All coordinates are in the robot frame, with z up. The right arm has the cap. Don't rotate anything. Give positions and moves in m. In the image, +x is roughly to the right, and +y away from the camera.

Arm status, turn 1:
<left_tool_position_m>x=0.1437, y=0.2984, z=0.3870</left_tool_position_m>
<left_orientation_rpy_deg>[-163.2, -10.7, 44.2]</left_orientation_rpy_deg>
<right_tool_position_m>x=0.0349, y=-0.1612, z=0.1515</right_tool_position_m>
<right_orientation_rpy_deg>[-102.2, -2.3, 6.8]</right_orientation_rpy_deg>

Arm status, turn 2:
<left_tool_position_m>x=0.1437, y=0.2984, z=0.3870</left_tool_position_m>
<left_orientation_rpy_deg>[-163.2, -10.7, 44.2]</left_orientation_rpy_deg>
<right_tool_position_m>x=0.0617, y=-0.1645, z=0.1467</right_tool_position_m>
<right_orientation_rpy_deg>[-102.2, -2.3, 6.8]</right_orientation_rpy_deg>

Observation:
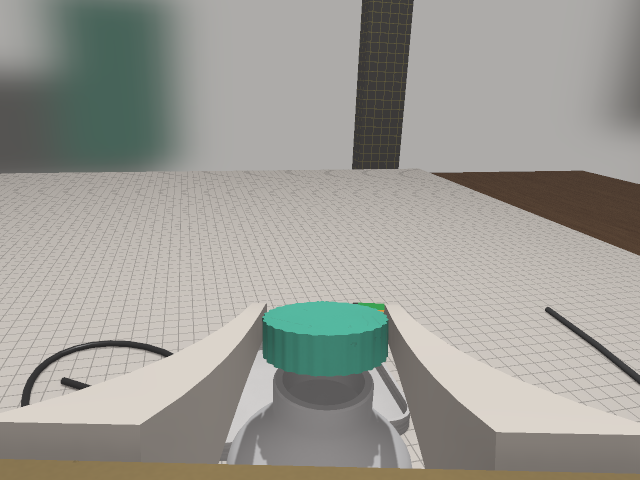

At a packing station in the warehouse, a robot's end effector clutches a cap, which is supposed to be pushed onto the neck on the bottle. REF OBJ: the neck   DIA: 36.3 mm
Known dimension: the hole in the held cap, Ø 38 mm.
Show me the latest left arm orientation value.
[-163.2, -10.7, 44.2]
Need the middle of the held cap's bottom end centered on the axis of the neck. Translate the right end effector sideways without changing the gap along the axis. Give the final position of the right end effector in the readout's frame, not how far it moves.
x=0.0615, y=-0.1633, z=0.1467
